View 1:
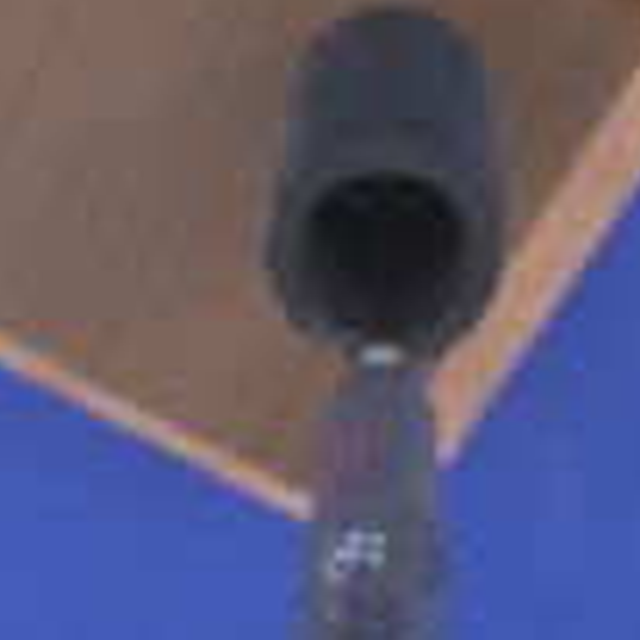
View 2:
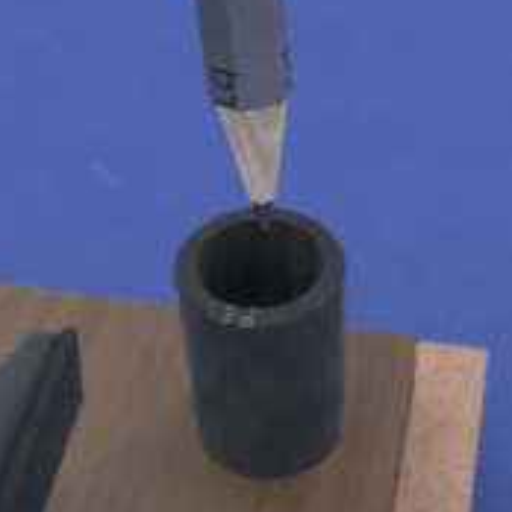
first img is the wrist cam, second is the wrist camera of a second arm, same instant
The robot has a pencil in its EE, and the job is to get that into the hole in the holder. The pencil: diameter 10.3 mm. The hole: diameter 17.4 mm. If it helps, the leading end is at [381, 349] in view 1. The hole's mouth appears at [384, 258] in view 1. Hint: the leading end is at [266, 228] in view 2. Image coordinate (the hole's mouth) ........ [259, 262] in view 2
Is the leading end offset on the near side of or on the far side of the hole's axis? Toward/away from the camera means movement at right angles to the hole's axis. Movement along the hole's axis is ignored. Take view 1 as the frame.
far side

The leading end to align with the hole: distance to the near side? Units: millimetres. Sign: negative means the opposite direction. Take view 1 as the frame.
4.3

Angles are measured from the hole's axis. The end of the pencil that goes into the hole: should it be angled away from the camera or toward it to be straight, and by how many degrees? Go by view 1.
Toward the camera, 12°

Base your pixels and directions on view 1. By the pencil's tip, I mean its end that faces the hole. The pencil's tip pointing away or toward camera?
away

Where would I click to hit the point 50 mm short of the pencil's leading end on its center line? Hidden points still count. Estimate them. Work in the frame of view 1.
[374, 535]

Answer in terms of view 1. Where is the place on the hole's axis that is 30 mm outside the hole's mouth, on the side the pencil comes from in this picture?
[375, 414]

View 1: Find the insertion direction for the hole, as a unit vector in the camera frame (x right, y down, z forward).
[0.04, -0.67, 0.74]

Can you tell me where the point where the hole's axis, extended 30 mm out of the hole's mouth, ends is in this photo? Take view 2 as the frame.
[246, 84]

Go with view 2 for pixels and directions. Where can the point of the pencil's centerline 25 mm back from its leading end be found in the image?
[245, 48]

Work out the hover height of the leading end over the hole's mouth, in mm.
10.0 mm

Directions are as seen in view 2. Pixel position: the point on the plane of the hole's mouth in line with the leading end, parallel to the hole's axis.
[269, 283]

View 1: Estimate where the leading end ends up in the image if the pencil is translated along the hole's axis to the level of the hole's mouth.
[384, 299]

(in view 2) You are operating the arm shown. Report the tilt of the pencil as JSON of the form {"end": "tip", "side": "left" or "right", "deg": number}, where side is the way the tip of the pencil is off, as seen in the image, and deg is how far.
{"end": "tip", "side": "right", "deg": 2}

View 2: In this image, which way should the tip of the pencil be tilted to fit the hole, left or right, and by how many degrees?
Left, 2 degrees

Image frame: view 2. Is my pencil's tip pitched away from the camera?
No.

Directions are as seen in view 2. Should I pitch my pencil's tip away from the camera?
Yes.
